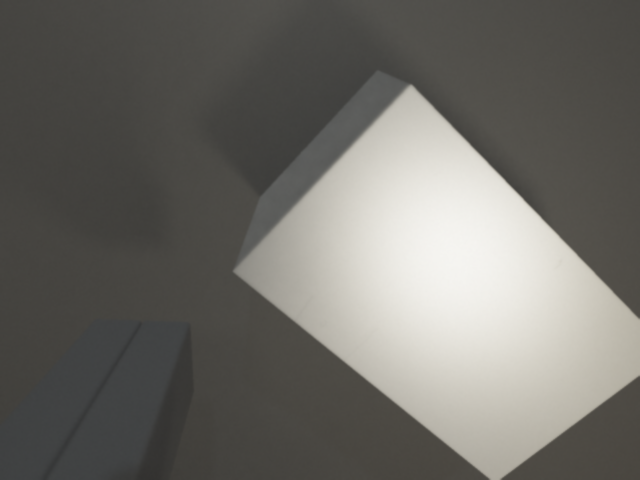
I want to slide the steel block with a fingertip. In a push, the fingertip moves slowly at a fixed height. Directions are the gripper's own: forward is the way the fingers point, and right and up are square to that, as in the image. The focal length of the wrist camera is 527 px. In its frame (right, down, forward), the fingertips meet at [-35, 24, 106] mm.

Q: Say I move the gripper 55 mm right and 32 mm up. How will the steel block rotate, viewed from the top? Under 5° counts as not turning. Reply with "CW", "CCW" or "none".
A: CW

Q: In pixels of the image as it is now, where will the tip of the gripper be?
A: [435, 217]

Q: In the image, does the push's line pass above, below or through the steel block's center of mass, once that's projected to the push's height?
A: Above it

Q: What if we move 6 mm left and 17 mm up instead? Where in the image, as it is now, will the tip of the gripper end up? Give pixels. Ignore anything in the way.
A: [105, 280]

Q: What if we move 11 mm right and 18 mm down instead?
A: [205, 429]

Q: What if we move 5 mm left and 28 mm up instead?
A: [103, 225]

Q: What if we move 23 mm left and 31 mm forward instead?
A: [93, 287]

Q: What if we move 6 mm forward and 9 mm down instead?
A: [157, 377]
